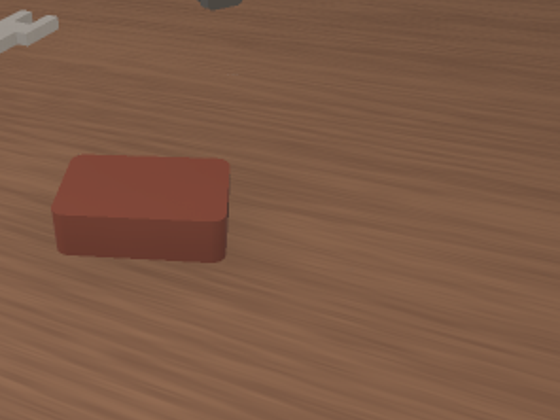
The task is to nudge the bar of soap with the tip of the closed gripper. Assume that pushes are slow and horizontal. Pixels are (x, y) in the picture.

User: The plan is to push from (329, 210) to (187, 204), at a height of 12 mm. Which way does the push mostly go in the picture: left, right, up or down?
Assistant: left

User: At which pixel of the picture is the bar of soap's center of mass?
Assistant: (144, 205)

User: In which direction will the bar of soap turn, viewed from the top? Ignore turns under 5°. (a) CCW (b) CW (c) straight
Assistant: c
